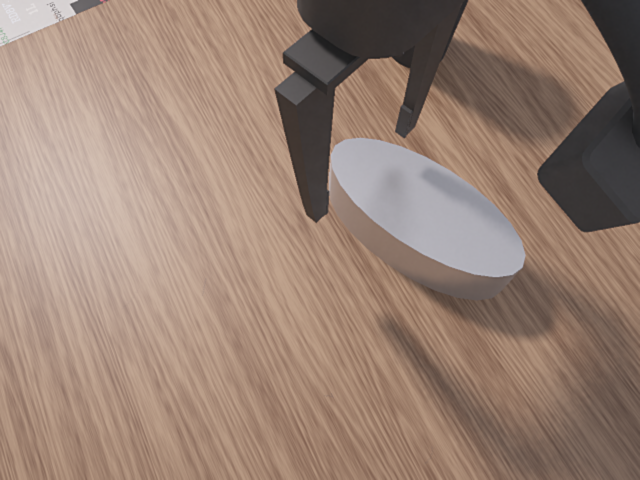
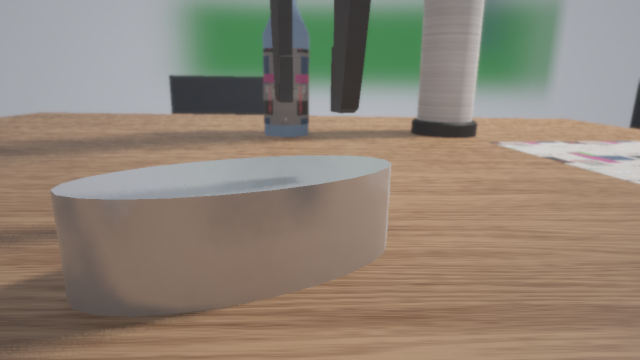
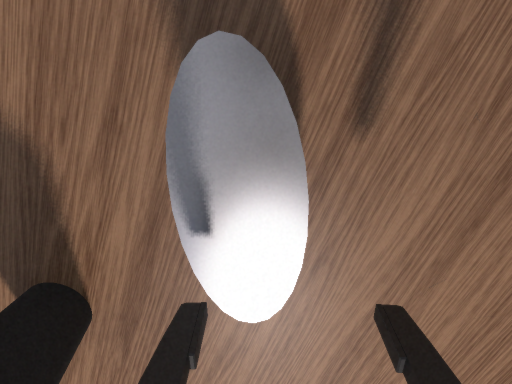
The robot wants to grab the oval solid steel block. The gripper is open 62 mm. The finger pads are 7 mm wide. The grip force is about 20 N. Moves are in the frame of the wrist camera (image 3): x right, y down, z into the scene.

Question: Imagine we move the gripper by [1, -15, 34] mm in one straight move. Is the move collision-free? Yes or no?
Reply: No

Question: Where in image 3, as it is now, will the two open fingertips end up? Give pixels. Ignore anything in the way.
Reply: [220, 251] and [349, 252]

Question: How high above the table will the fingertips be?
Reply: 24 mm

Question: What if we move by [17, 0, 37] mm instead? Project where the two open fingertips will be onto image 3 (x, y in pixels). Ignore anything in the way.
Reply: [253, 280] and [380, 281]

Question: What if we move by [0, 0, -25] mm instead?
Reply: [194, 339] and [406, 342]
